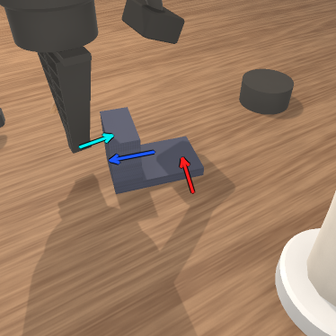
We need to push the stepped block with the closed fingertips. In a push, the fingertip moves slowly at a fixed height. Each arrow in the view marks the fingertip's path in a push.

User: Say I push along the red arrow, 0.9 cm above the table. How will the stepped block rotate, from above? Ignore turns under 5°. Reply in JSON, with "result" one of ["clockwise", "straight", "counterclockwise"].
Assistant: {"result": "counterclockwise"}
